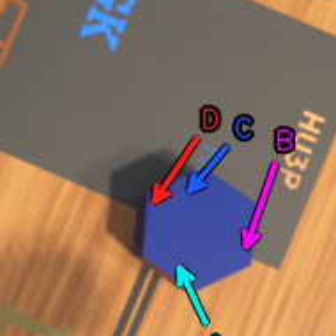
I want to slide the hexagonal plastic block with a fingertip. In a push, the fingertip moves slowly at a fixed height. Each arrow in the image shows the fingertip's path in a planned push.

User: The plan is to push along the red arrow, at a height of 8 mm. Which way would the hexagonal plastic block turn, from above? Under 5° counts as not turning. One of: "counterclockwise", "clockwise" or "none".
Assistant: counterclockwise
